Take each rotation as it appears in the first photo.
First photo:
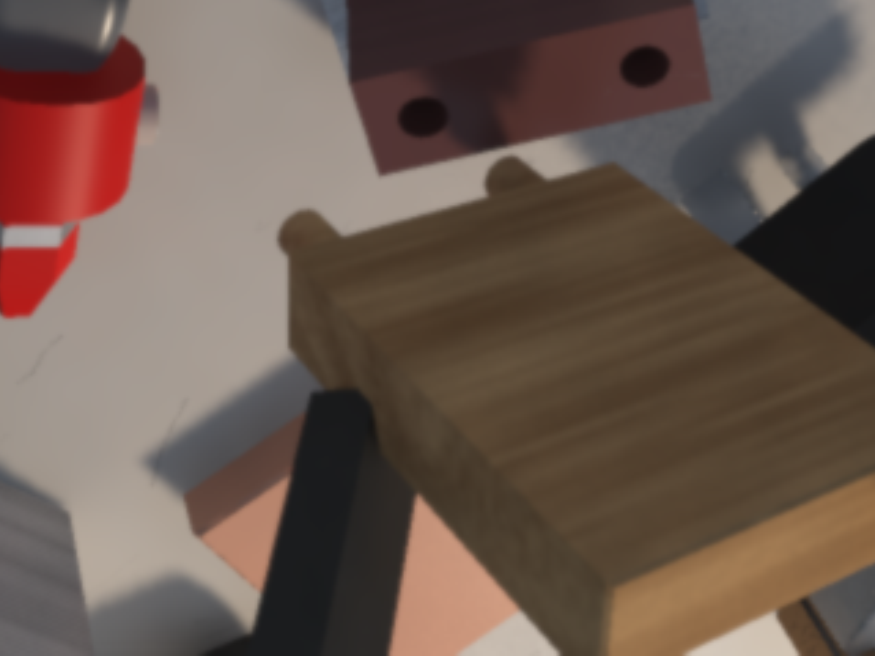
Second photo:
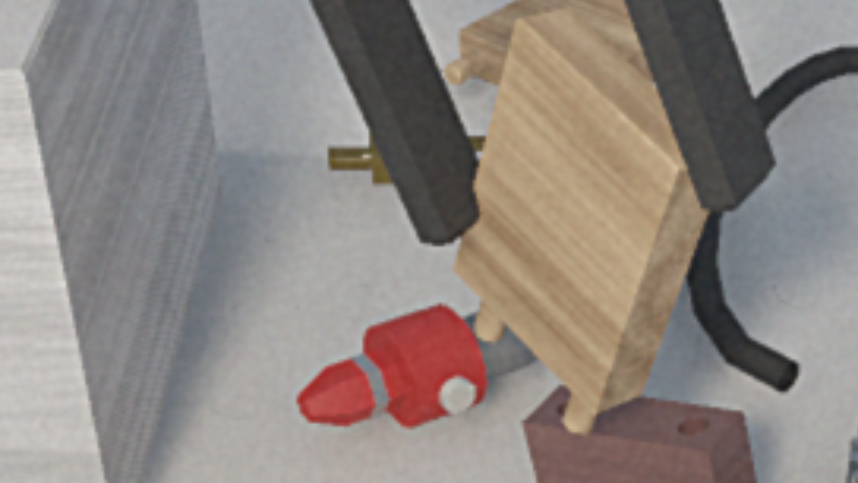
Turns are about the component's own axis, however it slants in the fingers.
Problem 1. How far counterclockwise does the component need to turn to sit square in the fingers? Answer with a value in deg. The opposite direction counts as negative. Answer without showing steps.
+19
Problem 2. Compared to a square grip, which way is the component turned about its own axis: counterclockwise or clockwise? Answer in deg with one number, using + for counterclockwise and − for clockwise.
-19
